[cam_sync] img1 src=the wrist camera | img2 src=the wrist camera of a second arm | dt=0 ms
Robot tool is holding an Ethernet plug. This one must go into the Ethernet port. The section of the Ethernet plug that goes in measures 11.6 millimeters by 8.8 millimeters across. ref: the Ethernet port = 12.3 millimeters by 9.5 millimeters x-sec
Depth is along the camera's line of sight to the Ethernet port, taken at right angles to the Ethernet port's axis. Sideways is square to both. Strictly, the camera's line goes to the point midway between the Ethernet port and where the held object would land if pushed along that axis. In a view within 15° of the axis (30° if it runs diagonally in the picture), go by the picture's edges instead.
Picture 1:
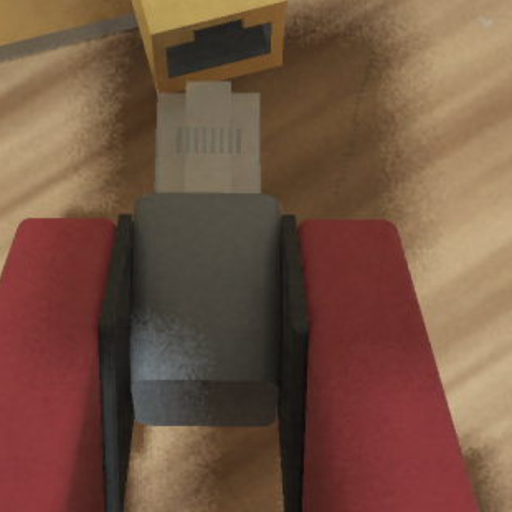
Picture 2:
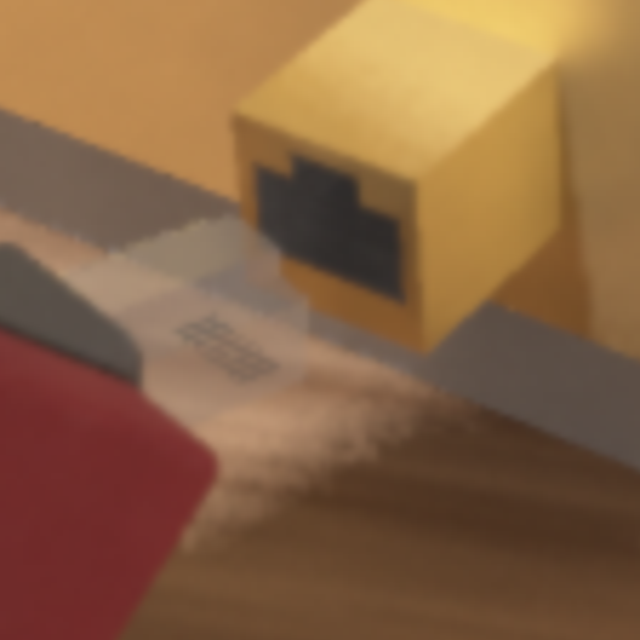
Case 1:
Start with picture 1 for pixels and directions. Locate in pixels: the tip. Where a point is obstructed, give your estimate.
[208, 108]
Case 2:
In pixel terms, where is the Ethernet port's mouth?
[219, 50]
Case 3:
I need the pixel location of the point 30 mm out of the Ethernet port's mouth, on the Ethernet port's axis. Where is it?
[290, 290]
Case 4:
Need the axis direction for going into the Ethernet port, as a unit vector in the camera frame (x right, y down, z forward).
[-0.25, -0.92, 0.29]
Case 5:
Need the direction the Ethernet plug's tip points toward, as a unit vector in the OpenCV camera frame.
[0.02, -0.91, 0.41]
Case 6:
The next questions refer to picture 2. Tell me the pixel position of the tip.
[255, 298]
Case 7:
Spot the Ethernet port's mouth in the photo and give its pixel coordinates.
[328, 233]
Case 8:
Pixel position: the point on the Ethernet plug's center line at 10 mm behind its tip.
[136, 345]
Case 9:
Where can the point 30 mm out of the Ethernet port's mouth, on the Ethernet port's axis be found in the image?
[47, 480]
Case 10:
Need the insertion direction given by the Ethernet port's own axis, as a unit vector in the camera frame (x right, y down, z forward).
[0.51, -0.56, 0.65]
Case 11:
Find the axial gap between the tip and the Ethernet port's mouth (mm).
5.1 mm
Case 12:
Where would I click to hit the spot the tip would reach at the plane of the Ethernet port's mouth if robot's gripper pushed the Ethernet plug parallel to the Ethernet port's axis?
[300, 258]
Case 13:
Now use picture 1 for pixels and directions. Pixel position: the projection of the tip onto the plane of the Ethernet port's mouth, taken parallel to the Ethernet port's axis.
[197, 69]
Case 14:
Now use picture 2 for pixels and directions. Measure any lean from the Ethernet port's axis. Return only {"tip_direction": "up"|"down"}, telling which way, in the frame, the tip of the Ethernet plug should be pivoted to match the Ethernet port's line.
{"tip_direction": "up"}
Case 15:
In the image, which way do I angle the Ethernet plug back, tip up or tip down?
Tip up
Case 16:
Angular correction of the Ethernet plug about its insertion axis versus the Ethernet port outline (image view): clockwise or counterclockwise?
counterclockwise
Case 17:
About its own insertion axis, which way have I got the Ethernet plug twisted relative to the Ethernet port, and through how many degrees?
Clockwise, through 2 degrees.
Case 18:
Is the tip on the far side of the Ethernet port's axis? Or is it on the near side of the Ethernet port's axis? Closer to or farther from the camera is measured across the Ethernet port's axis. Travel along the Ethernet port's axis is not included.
far side
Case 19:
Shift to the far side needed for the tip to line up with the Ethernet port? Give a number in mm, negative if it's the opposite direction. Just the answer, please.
-4.1
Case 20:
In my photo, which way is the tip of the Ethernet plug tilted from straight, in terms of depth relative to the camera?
Toward the camera
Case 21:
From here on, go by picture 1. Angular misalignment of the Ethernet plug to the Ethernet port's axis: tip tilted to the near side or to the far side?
far side
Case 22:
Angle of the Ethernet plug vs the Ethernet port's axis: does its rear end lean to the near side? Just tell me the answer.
yes
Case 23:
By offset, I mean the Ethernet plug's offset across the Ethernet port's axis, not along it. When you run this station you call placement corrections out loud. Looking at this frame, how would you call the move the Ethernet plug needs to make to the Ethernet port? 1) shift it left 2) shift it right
2
